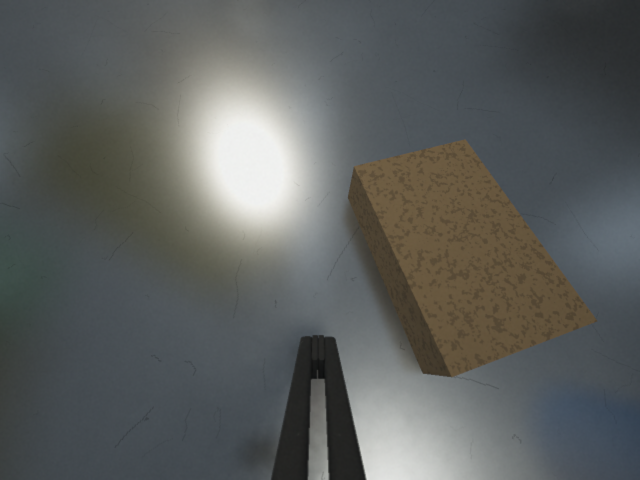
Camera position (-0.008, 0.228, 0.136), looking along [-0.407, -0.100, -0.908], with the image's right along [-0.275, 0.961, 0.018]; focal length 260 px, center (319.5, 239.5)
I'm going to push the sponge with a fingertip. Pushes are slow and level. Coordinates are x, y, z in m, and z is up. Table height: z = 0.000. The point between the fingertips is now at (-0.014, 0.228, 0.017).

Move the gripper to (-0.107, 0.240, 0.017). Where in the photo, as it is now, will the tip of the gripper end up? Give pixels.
(384, 180)

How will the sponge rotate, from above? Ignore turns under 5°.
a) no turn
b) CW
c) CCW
b

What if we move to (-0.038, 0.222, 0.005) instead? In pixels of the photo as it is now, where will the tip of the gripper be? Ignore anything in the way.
(320, 292)
